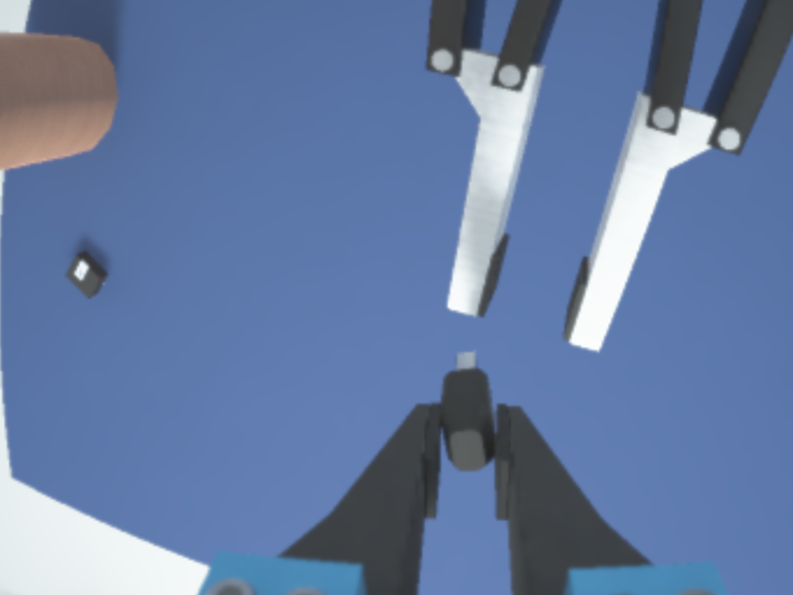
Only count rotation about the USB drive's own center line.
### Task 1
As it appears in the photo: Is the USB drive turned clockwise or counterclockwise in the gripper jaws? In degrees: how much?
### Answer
9 deg counterclockwise
